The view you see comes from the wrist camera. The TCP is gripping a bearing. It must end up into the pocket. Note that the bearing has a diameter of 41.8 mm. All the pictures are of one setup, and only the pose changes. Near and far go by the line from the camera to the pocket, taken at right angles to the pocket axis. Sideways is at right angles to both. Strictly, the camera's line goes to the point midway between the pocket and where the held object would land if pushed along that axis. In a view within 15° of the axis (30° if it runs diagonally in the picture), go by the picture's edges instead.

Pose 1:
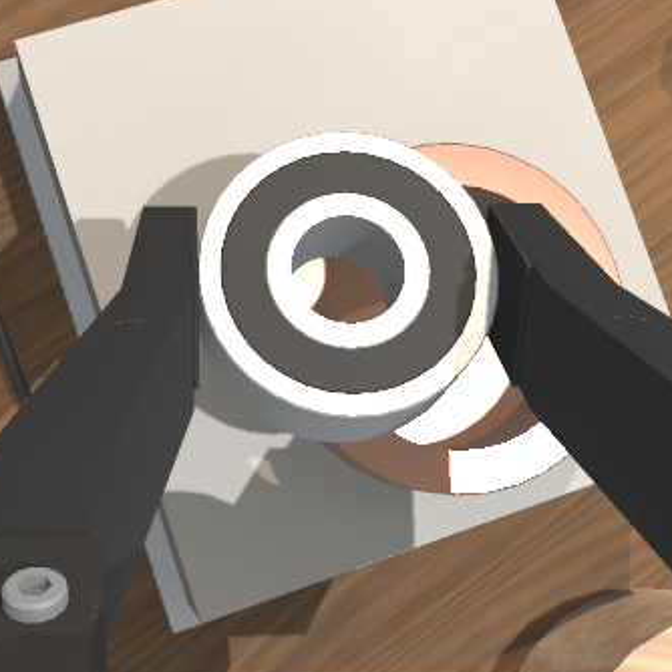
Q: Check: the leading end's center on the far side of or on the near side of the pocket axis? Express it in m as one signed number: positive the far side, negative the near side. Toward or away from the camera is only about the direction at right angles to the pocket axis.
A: -0.0196
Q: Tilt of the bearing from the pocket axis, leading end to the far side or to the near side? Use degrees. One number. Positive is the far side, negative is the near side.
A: +1
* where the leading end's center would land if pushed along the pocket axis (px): [325, 309]

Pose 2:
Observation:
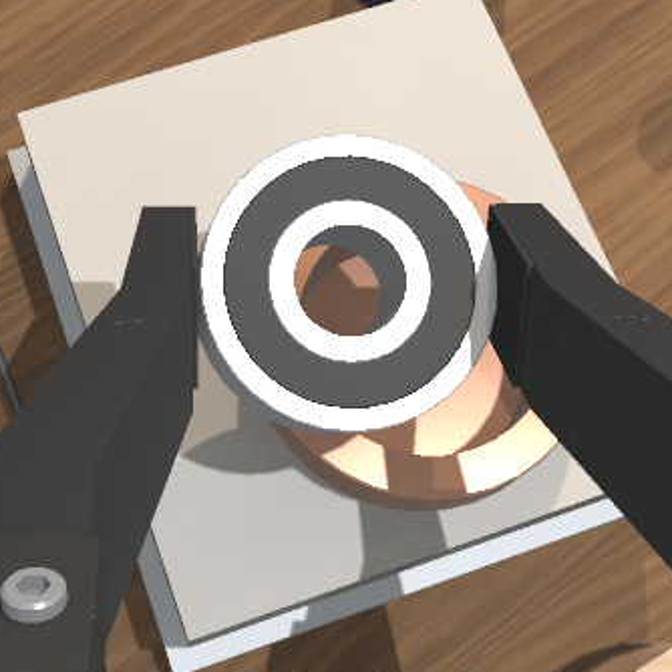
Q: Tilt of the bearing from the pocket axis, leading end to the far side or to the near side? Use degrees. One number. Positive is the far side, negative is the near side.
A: +9
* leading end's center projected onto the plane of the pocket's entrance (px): [317, 329]

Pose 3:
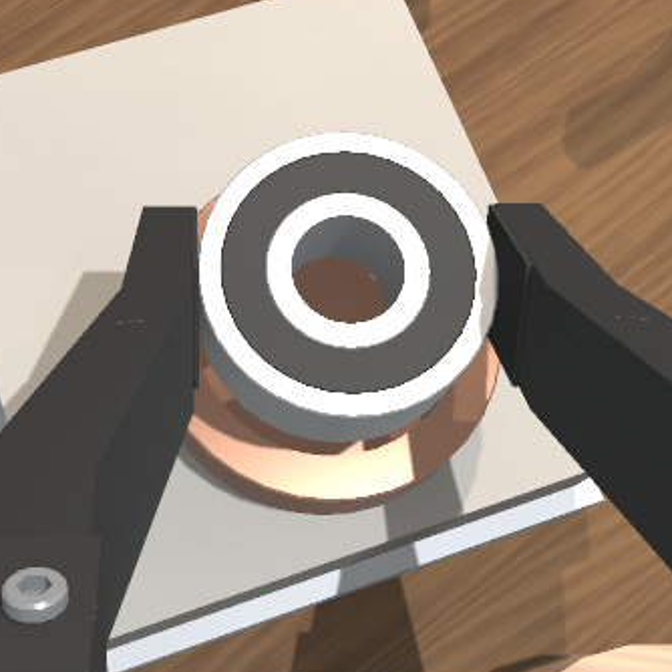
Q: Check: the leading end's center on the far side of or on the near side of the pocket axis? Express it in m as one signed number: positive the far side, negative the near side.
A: 0.0000
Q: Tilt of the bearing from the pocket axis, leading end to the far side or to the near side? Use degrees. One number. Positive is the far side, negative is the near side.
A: +2
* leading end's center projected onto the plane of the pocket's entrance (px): [326, 324]

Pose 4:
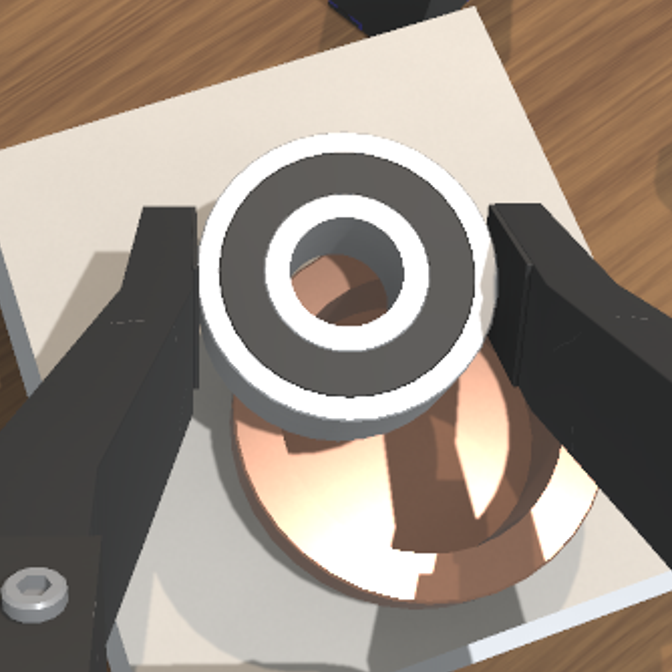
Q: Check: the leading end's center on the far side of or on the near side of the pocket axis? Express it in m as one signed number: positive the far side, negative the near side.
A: +0.0072
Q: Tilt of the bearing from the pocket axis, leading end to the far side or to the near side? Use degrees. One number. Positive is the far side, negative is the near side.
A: +3
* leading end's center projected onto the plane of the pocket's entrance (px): [334, 306]

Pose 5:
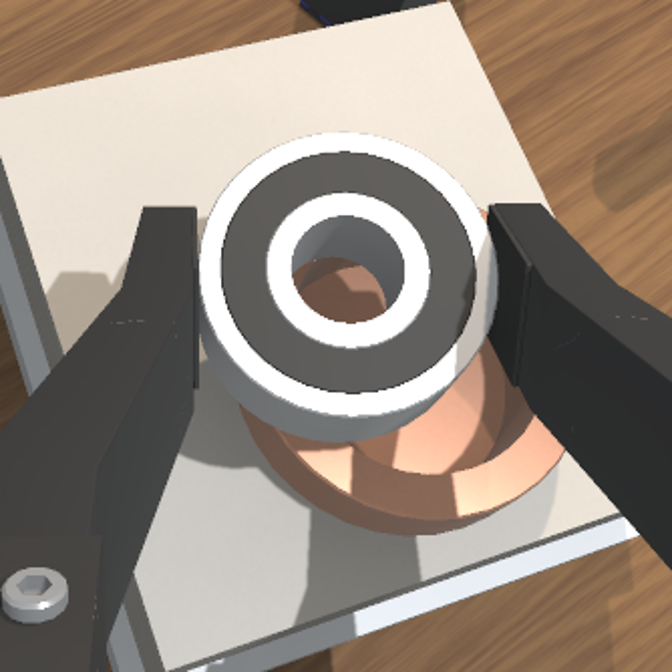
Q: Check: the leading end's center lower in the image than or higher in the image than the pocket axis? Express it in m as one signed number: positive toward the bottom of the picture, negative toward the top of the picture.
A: -0.0023
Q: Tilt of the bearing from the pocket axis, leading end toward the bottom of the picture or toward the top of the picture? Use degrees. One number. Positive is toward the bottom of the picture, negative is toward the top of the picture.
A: -5
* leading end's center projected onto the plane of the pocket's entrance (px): [321, 324]

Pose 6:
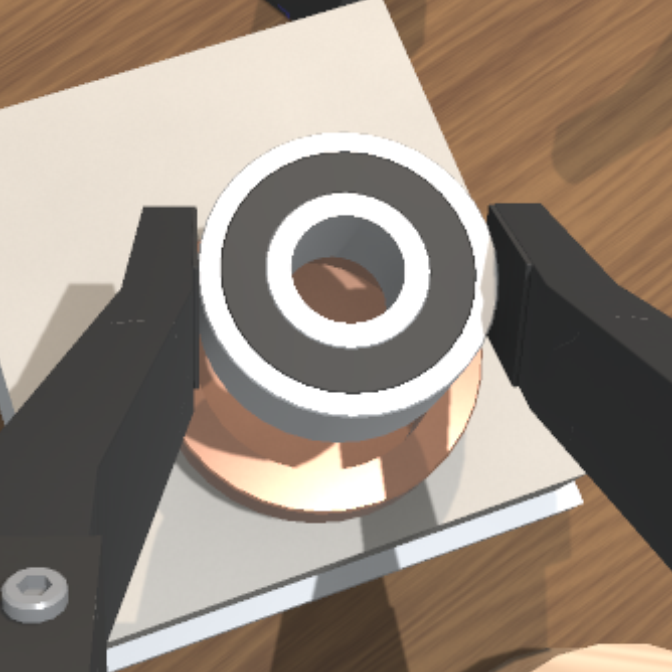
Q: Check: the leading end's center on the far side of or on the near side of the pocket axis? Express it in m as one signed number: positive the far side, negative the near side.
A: 0.0000
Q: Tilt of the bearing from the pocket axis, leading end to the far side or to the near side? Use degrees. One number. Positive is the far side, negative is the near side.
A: 0
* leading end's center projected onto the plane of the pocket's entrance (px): [317, 346]

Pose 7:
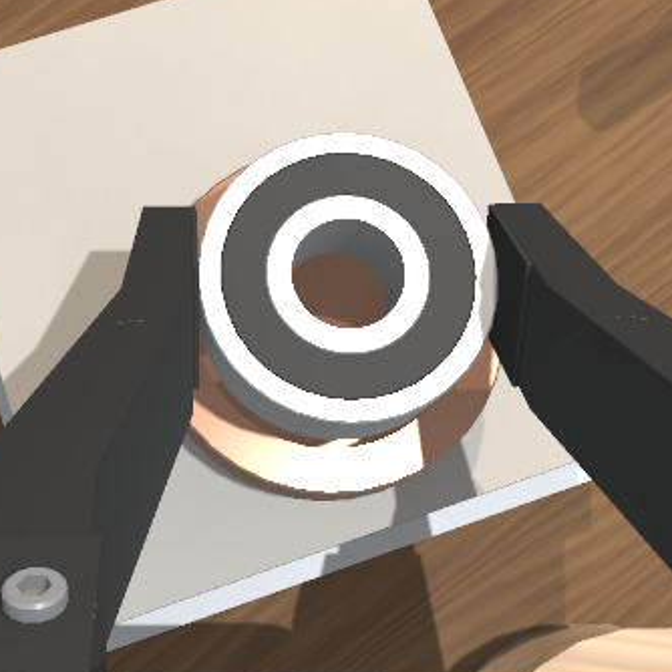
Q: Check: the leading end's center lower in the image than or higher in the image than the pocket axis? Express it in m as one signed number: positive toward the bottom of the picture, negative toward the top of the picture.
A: -0.0001
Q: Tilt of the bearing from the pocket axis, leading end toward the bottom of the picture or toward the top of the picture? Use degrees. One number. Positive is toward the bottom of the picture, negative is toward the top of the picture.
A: 0
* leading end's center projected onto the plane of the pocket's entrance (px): [327, 313]

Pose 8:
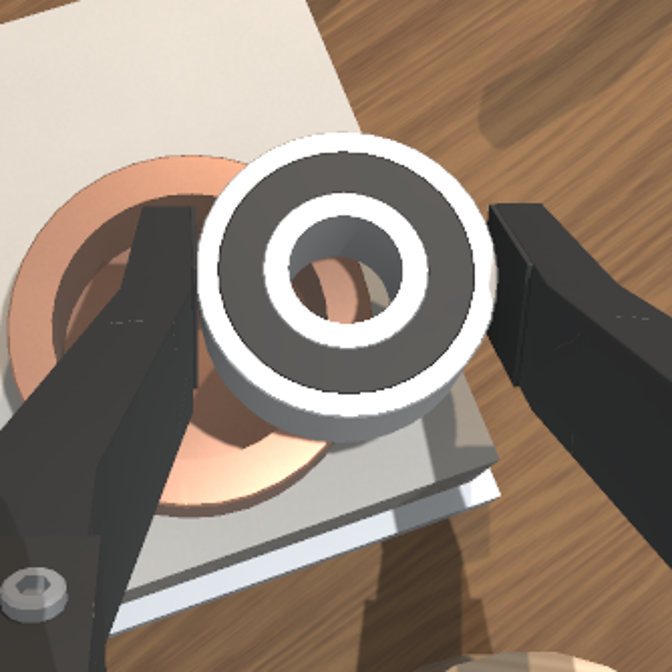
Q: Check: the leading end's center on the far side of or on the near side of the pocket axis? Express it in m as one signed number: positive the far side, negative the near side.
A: +0.0057
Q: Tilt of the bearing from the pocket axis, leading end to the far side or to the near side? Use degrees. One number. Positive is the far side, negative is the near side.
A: 0
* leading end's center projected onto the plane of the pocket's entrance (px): [335, 309]
